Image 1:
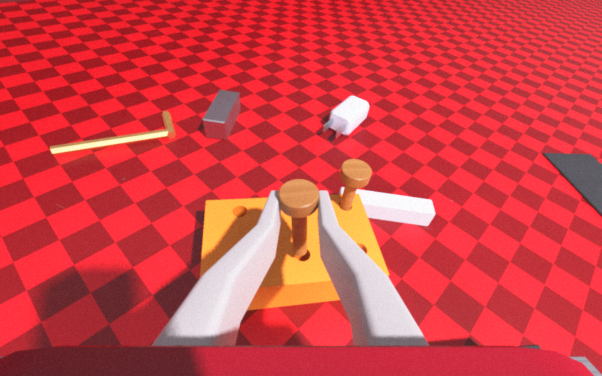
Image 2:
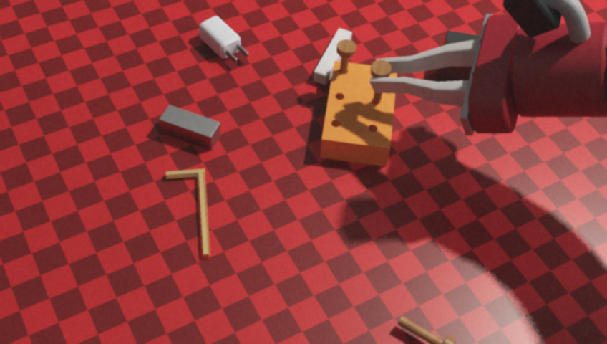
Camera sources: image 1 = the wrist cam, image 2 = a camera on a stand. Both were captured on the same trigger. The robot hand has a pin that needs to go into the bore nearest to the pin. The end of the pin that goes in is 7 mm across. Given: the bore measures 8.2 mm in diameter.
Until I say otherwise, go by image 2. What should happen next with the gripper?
Swing the pin's top 6 deg away from the viewer, pivoting on its tip. Move the pin 1 mm to the left and 2 mm away from the viewer. Then slide it straight in.
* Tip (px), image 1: (299, 250)
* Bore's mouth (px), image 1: (302, 254)
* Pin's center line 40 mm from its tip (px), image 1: (298, 194)
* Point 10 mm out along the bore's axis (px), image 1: (304, 243)
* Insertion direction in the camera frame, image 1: [-0.11, 0.69, 0.72]
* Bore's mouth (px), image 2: (375, 101)
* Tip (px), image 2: (377, 98)
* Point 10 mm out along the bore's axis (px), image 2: (377, 93)
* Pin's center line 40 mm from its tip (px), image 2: (380, 68)
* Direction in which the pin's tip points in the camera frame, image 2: [0.01, 0.53, 0.85]
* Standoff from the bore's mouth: 6 mm
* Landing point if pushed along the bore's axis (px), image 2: (376, 103)
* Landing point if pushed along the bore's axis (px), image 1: (298, 256)
